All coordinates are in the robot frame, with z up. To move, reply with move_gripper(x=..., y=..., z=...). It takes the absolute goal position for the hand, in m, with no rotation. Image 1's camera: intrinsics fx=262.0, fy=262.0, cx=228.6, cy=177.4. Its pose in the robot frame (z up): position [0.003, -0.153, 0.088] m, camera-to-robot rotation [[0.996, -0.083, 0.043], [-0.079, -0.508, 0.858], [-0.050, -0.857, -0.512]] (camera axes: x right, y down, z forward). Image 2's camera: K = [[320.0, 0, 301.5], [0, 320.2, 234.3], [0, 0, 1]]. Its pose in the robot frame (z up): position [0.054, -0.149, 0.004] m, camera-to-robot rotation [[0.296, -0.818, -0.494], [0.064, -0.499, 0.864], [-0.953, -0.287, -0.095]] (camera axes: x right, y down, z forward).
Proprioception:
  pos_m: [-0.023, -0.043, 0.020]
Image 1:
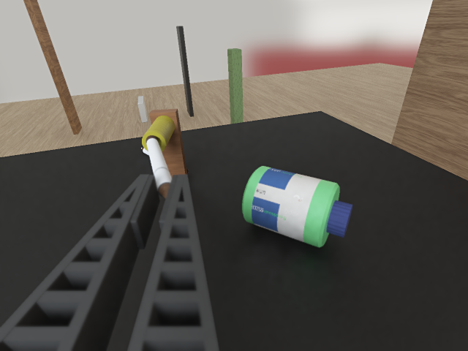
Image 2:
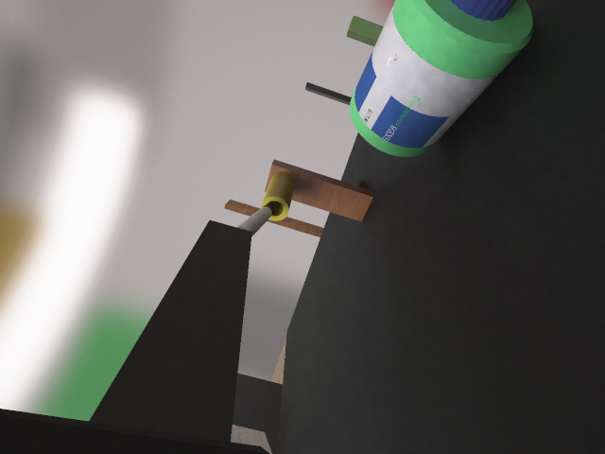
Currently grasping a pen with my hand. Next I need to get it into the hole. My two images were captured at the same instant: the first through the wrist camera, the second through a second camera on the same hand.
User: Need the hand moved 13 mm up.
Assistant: move_gripper(x=-0.023, y=-0.043, z=0.033)
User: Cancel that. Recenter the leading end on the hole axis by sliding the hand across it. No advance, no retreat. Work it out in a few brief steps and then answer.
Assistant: Now at [-0.023, -0.043, 0.020]
Move by [0.001, 0.000, -0.004]
x: -0.023 + 0.001 = -0.022
y: -0.043 + 0.000 = -0.043
z: 0.020 - 0.004 = 0.016
So: move_gripper(x=-0.022, y=-0.043, z=0.016)
